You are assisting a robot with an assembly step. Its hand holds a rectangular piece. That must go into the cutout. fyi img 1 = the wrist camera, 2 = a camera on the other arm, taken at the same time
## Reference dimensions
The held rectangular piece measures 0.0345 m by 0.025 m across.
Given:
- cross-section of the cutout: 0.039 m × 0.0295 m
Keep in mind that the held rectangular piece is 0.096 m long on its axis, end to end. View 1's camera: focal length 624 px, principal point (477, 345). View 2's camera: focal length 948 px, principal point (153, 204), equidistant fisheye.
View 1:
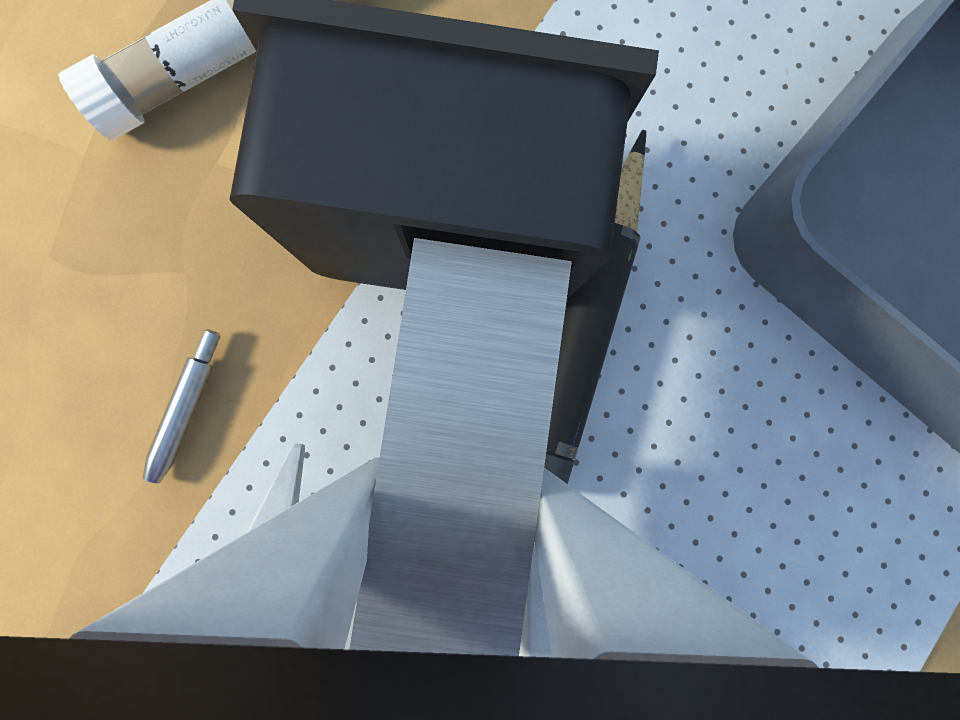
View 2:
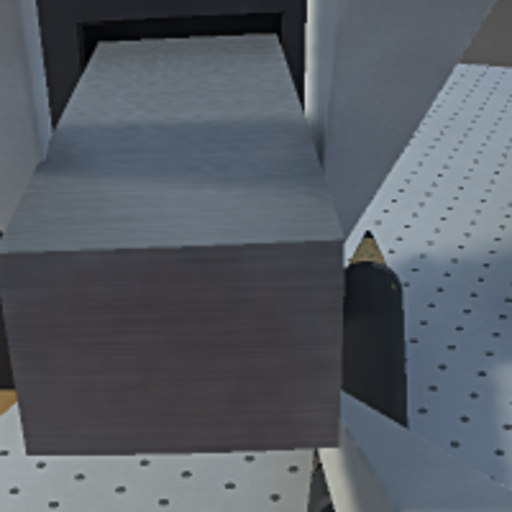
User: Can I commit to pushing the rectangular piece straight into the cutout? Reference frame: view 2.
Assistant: Yes. It's lined up and straight, so push it straight in.
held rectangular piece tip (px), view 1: (490, 262)
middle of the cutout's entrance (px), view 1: (486, 255)
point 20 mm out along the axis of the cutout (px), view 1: (474, 339)
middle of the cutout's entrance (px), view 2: (185, 94)
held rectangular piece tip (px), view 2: (191, 99)
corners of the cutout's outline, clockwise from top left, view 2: (81, 27), (281, 17), (285, 160), (94, 168)
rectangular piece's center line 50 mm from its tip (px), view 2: (185, 192)
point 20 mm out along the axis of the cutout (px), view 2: (183, 124)
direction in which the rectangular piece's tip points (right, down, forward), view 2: [0.05, -0.38, 0.92]
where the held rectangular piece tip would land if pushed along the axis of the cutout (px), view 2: (191, 98)
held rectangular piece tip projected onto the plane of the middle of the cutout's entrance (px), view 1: (491, 256)
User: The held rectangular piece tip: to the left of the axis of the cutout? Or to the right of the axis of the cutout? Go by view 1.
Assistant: right
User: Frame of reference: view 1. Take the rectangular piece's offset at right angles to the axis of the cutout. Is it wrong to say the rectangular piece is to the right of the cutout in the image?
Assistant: No
